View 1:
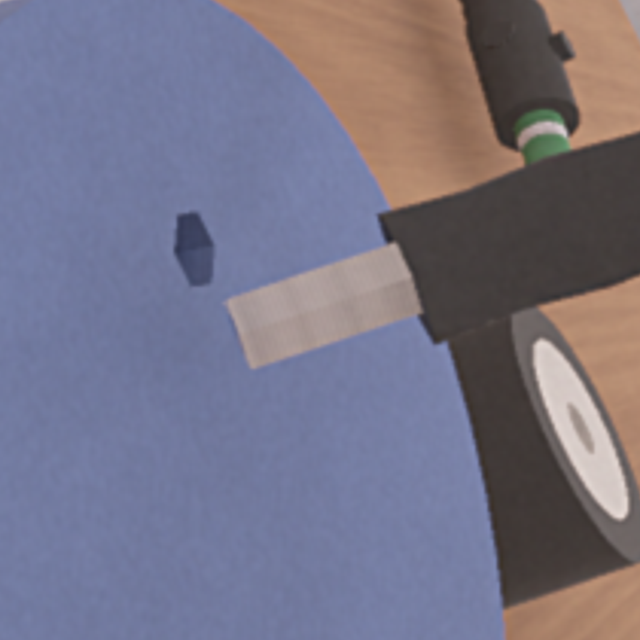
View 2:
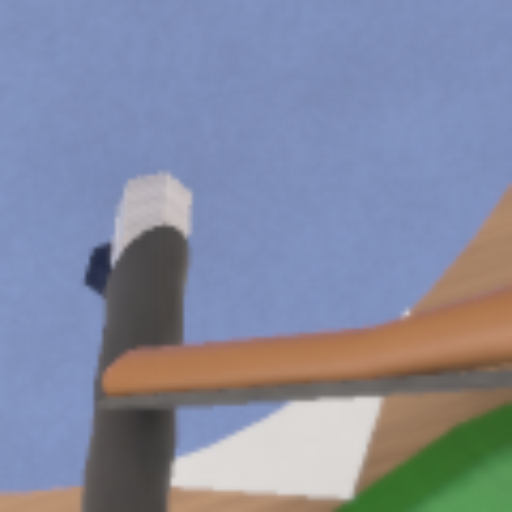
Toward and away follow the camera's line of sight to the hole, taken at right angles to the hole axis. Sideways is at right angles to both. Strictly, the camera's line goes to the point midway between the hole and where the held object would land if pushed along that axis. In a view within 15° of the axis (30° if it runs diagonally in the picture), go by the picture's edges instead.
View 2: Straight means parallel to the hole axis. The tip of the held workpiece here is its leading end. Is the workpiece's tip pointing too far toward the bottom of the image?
No
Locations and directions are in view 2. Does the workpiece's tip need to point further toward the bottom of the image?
Yes
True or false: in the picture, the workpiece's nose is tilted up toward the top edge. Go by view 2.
True
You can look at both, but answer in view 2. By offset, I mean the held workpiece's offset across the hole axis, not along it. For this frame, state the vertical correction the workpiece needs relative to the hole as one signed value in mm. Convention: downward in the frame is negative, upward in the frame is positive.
-5.8 mm
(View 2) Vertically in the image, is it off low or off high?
High
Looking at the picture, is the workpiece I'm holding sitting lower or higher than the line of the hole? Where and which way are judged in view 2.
higher
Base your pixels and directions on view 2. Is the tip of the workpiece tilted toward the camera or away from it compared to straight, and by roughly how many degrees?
Away from the camera, 14°
